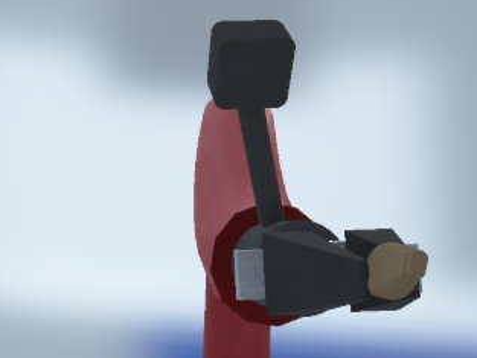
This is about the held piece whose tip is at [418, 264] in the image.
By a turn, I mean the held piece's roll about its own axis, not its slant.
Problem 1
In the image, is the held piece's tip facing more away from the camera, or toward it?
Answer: toward
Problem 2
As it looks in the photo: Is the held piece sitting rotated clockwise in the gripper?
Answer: yes
